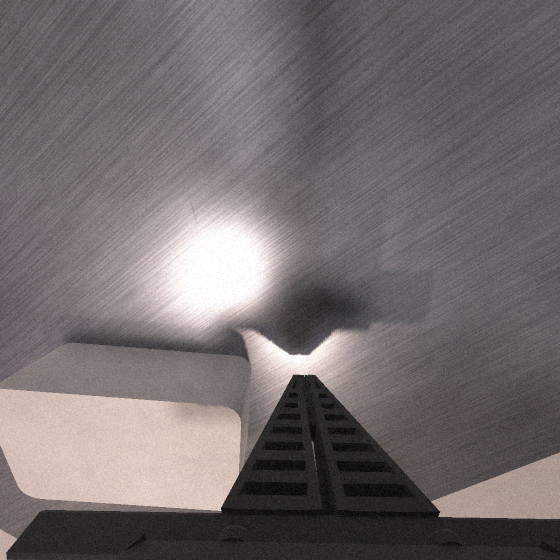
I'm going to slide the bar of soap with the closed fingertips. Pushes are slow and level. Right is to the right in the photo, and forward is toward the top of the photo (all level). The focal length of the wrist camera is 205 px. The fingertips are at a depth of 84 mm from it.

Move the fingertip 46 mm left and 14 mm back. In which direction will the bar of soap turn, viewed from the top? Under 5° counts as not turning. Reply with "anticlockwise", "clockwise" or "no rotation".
no rotation

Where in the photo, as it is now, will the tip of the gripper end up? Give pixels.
(196, 407)

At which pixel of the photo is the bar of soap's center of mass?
(143, 423)

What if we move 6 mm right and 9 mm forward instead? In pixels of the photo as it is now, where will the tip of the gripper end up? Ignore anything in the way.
(320, 362)

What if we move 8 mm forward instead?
(304, 364)
